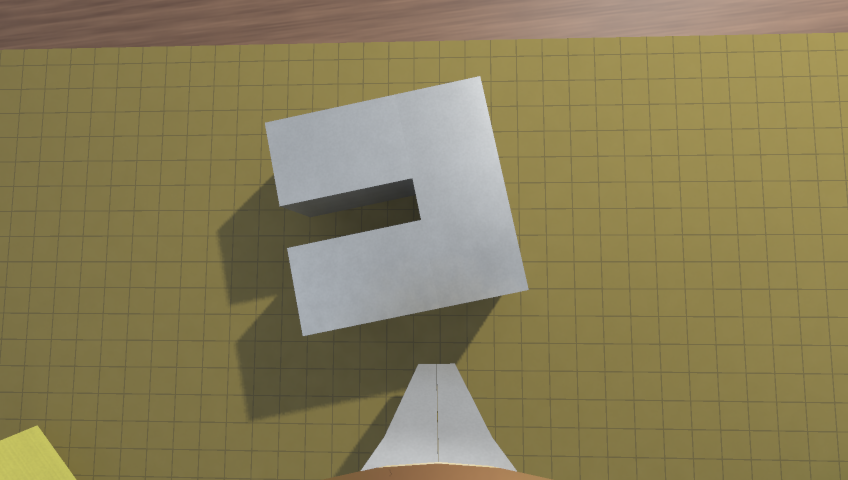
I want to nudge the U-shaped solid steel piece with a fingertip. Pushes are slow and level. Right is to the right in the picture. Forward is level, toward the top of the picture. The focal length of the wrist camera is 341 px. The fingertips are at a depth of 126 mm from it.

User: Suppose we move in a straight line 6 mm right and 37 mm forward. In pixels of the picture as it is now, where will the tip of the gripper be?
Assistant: [452, 269]

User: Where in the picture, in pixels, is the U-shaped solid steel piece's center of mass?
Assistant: [402, 209]

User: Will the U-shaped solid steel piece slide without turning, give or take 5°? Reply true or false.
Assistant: false

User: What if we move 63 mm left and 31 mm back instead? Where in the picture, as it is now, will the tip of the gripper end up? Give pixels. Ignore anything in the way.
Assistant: [266, 456]
